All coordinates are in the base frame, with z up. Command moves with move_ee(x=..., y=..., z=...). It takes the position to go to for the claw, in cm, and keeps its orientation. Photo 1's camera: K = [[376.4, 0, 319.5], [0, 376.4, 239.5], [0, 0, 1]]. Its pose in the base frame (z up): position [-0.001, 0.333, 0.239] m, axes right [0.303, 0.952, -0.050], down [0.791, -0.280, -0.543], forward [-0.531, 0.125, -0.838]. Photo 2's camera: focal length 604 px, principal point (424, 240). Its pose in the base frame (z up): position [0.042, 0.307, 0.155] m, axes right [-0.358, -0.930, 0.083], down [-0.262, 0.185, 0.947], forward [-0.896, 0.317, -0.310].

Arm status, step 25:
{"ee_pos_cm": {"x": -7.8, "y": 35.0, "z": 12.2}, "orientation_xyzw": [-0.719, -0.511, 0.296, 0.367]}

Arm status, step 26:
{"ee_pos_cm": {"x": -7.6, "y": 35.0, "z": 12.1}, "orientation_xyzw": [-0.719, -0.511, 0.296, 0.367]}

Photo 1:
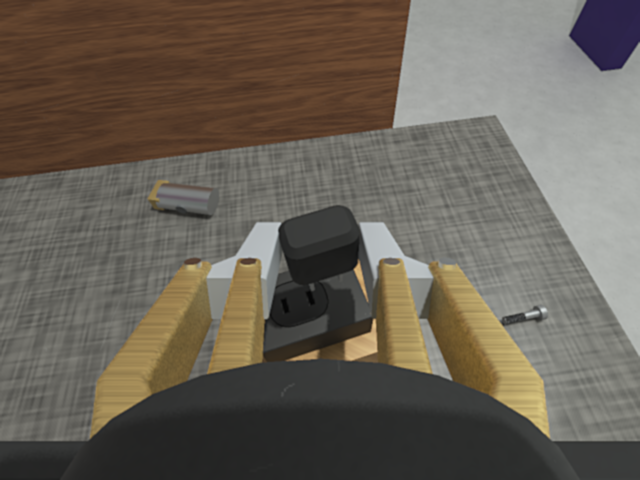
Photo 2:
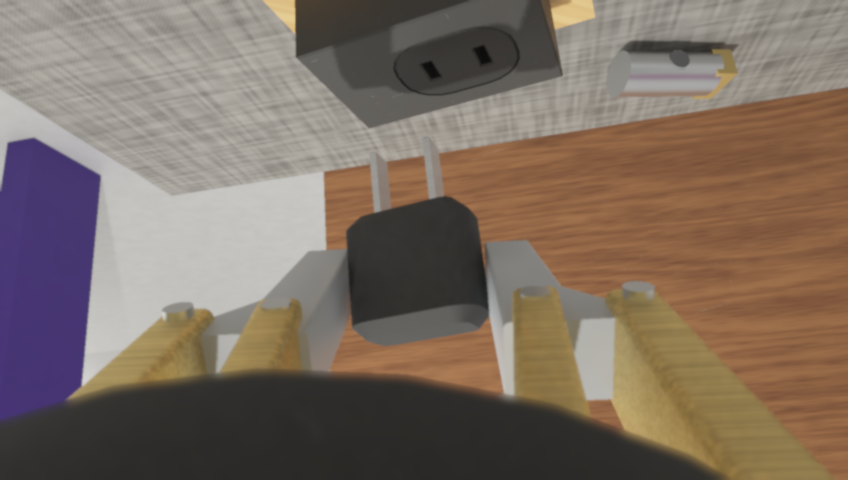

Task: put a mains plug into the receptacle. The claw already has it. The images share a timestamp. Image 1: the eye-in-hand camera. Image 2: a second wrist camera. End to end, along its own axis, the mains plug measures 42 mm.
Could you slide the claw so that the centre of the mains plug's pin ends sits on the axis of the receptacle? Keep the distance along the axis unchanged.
move_ee(x=-7.9, y=33.6, z=12.1)
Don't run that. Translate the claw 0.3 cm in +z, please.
move_ee(x=-7.6, y=35.0, z=12.4)
